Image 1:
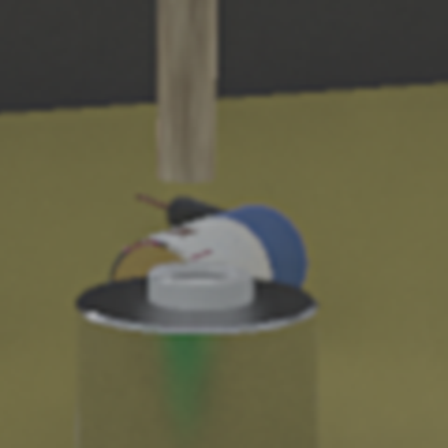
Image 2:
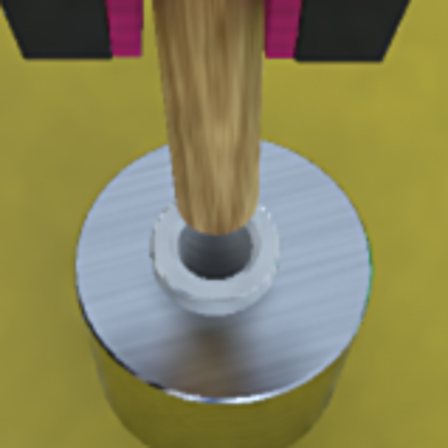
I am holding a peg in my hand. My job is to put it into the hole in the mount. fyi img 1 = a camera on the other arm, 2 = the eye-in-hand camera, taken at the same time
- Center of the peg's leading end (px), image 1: [186, 178]
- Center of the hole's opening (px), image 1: [199, 272]
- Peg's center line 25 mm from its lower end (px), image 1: [186, 33]
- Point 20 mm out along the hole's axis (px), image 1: [198, 157]
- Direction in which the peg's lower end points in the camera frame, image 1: [0.00, 1.00, 0.00]
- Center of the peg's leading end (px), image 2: [217, 197]
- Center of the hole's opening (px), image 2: [215, 242]
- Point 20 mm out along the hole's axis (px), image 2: [217, 164]
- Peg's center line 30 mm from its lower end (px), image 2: [209, 33]
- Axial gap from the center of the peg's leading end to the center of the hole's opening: 16.2 mm
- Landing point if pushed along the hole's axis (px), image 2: [214, 258]
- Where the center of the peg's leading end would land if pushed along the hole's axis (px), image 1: [187, 271]
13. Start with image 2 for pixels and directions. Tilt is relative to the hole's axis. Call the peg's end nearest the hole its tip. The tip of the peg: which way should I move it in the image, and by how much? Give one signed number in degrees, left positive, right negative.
2°
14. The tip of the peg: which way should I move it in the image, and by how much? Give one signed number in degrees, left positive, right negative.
2°
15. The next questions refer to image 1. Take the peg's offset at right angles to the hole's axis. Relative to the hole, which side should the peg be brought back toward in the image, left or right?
Right
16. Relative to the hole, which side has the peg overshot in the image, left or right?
Left
